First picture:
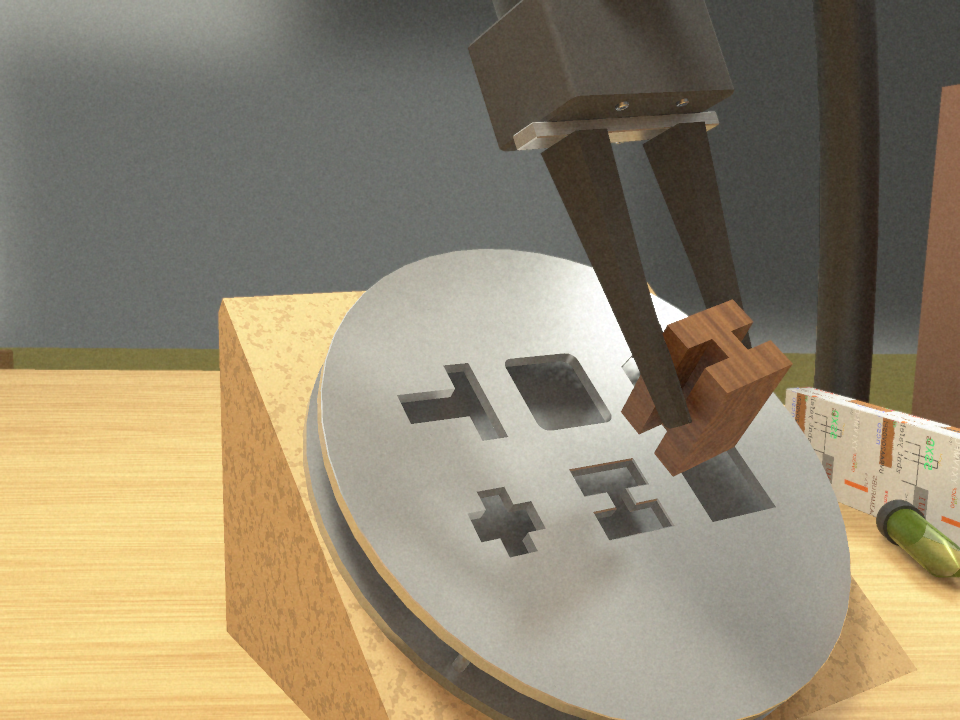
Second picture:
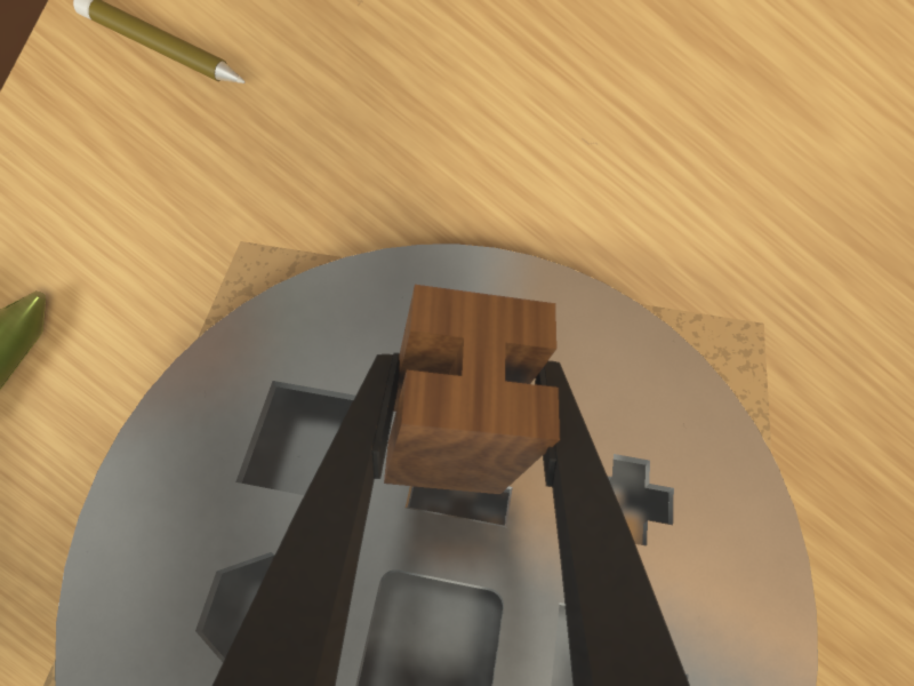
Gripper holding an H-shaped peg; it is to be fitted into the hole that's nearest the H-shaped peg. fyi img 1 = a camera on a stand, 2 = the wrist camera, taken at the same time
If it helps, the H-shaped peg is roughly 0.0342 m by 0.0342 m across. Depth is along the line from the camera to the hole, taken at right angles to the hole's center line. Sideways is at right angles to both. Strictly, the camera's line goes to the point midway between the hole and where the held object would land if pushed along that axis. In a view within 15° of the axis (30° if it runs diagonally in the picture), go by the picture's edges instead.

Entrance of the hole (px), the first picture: x=621, y=497
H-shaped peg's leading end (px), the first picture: x=677, y=429
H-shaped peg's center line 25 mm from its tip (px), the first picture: x=700, y=391
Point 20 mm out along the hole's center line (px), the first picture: x=644, y=470
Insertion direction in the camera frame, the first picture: [-0.37, 0.66, 0.66]
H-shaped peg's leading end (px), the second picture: x=446, y=432
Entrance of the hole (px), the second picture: x=464, y=467
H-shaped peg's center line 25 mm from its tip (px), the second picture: x=461, y=403
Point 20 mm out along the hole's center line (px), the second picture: x=465, y=450
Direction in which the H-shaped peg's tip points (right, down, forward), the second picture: [-0.18, 0.44, 0.88]
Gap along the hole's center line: 42.7 mm
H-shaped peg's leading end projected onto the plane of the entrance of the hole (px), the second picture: x=447, y=472
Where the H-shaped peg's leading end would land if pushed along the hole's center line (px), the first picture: x=628, y=490
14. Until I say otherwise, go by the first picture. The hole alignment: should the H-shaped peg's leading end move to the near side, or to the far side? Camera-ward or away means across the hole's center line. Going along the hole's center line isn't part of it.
Near side
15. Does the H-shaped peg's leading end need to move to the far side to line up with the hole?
No
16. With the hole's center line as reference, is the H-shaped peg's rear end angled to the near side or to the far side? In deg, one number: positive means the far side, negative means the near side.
-9
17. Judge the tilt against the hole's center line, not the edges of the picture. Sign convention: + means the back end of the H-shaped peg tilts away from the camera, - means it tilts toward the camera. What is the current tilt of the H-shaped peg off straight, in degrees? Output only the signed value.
-9
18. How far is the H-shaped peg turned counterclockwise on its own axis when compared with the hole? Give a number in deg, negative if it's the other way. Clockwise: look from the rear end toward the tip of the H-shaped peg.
8
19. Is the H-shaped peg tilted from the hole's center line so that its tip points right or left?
Right
